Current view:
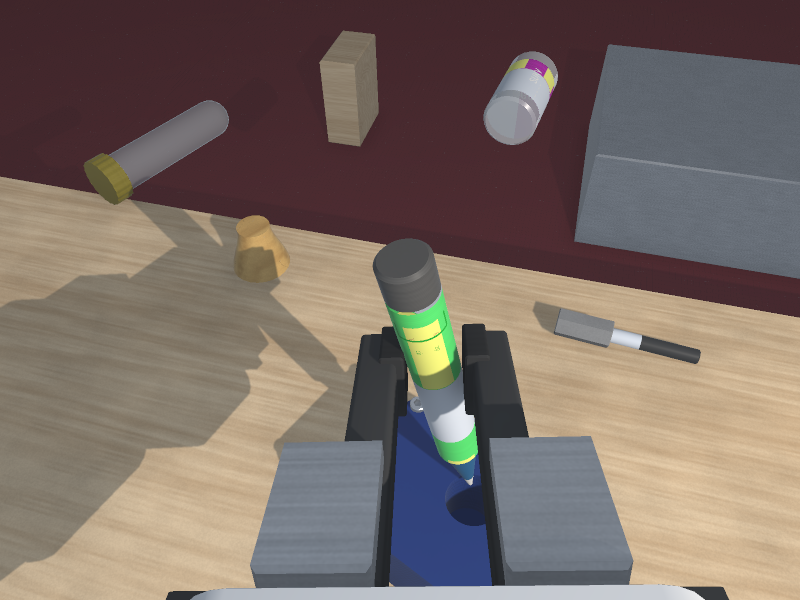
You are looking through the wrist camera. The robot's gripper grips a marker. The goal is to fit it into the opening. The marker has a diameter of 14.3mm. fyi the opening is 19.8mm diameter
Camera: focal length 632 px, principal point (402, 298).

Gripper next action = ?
Swing the marker's rear end 10.8 degrees to the right and 3.7 degrees further from the camera, pivoting on its lower end. Move the marker 4.9 mm nearer to the camera. Then slide it straight in.
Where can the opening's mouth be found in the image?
(472, 499)
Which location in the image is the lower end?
(470, 483)
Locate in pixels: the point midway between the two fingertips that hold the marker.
(434, 353)
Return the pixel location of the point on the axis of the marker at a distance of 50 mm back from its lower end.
(449, 413)
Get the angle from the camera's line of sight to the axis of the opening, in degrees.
25.3 degrees
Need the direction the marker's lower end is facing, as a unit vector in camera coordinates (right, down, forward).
[0.21, 0.64, 0.74]
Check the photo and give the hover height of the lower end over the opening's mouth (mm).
2.3 mm
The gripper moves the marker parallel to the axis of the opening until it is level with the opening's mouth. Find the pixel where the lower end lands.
(469, 486)
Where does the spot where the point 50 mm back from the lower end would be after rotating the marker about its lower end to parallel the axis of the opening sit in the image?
(481, 408)
